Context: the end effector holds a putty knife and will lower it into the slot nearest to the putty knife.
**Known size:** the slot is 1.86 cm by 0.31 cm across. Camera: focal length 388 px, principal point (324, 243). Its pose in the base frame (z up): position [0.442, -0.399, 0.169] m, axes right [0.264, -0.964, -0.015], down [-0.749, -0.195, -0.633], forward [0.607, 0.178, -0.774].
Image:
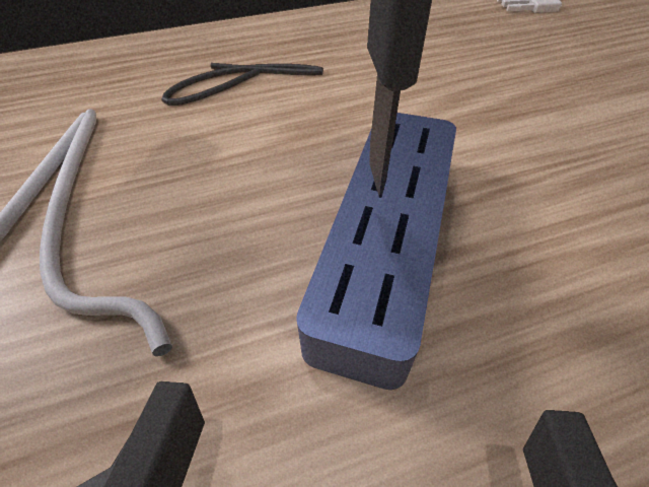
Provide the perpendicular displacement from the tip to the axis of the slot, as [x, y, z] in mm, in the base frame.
[-2.6, 2.2, 0.0]
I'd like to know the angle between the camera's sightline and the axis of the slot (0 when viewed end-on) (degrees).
42
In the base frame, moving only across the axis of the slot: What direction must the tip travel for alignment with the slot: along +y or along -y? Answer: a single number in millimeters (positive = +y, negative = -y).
2.2
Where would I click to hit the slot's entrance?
(363, 224)
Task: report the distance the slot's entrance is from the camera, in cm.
13.7 cm
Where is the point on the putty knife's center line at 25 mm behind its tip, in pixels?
(384, 109)
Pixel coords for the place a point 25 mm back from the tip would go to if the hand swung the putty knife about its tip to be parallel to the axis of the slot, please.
(383, 109)
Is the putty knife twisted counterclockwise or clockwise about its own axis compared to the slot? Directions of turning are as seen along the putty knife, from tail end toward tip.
counterclockwise
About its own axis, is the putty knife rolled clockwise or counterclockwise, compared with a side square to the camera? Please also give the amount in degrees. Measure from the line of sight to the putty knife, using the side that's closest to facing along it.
16° counterclockwise
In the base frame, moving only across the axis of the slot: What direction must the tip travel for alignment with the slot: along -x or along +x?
-x
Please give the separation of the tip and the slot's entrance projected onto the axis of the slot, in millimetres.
18.8
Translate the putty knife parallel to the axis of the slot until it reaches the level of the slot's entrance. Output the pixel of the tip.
(370, 220)
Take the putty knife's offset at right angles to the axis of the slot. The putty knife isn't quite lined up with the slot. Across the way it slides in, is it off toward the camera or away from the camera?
away
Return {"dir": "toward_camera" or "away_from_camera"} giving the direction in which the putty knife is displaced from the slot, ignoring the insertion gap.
{"dir": "away_from_camera"}
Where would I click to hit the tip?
(375, 180)
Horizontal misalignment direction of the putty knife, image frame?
right
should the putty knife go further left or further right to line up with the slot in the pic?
further left
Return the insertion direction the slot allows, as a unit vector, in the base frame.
[0.00, 0.00, -1.00]
